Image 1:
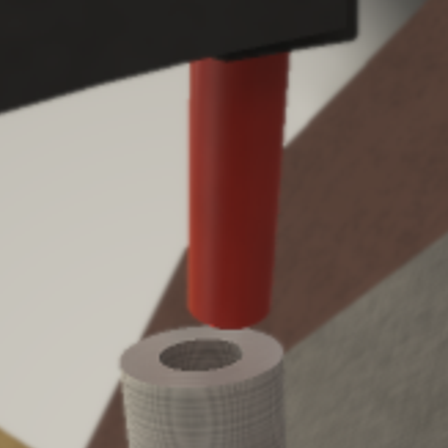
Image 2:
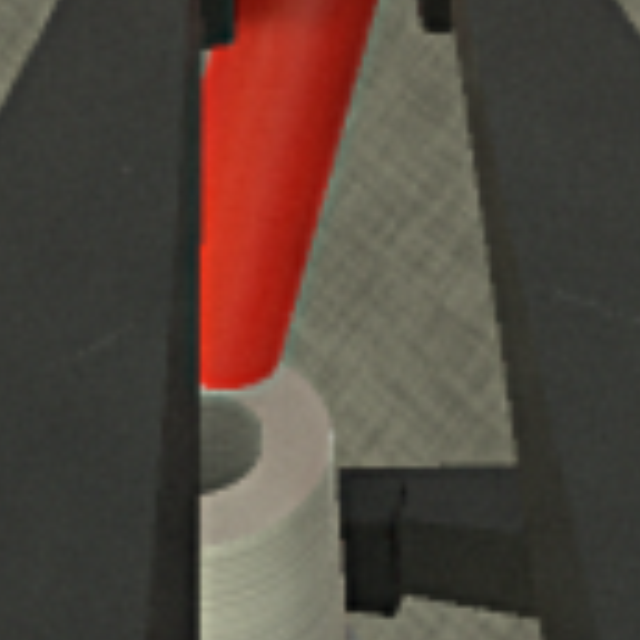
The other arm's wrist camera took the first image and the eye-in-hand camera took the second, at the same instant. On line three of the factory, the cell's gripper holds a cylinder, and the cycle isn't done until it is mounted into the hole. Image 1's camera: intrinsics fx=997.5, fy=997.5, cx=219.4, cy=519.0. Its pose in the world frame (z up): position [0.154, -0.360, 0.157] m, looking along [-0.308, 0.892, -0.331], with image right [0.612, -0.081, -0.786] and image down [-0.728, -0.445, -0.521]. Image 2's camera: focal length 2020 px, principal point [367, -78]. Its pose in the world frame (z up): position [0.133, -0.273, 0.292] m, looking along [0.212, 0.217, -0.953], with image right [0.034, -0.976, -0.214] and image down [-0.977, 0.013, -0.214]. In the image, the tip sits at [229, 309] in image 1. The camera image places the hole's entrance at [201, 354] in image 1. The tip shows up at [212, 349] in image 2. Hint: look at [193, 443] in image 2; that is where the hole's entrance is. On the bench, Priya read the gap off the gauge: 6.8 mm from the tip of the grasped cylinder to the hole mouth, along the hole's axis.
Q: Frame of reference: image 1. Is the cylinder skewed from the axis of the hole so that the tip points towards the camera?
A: No
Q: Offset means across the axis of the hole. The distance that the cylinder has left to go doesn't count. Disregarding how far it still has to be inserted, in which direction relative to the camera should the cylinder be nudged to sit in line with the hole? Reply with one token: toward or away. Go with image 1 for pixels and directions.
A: away
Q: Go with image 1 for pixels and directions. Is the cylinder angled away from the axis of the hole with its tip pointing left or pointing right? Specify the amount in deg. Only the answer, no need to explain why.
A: Left, 4.5°
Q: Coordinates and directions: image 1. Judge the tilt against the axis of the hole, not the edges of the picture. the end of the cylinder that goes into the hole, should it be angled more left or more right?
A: right
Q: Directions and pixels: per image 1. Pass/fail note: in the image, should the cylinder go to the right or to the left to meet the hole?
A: To the left
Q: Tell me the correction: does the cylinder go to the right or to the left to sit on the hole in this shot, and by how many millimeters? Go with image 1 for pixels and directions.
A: To the left, 4.4 millimeters
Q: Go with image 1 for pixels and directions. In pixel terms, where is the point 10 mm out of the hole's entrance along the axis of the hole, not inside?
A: [196, 286]
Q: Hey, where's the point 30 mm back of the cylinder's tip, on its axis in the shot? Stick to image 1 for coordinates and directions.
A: [238, 94]
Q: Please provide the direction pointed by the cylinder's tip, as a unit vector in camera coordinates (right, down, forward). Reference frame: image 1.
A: [-0.03, 0.70, 0.72]
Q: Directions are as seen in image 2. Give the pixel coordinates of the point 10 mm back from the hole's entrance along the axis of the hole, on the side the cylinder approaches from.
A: [181, 352]
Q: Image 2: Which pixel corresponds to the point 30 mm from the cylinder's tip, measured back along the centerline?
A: [285, 56]
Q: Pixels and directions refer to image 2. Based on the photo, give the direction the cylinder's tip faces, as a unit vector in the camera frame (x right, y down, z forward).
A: [-0.23, 0.86, 0.47]
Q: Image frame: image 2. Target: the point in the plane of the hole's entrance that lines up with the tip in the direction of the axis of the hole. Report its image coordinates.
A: [219, 409]
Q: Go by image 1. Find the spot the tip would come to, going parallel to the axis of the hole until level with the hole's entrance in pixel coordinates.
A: [231, 355]
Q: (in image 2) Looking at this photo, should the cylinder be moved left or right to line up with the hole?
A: It should be moved left.
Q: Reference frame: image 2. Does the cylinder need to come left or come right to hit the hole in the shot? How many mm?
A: Left, 2.5 mm
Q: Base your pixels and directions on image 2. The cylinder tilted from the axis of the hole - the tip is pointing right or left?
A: Left
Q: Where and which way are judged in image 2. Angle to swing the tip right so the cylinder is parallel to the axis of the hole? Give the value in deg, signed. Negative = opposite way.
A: +15.8
